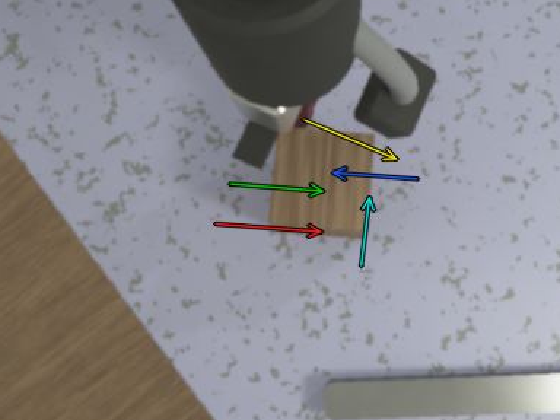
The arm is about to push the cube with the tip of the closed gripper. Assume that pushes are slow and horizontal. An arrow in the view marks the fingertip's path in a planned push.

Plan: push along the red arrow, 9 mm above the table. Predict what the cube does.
It slides, and turns counterclockwise by about 40° (seen from above).
